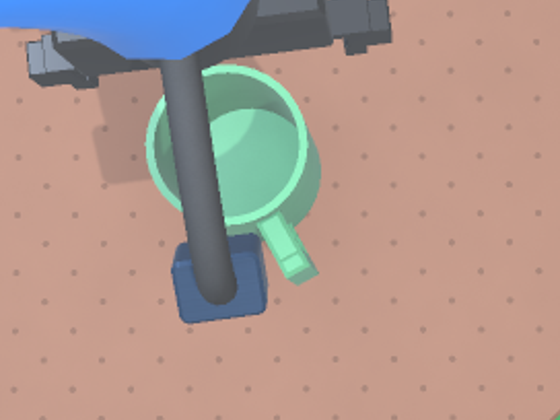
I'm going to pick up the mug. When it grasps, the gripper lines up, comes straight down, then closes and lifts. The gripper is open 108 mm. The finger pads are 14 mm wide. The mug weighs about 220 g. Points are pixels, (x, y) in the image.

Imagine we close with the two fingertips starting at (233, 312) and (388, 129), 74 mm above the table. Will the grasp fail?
No
